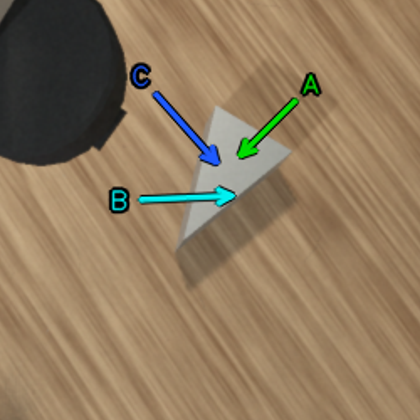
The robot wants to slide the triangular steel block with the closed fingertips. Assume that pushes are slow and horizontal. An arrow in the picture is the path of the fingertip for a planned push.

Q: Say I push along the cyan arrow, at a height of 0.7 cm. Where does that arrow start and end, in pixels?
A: From (141, 199) to (231, 195)

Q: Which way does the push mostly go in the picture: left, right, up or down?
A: right

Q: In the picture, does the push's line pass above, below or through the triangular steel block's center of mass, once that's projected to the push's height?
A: Below it

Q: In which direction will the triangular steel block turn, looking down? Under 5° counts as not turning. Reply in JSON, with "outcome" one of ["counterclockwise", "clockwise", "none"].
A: {"outcome": "counterclockwise"}
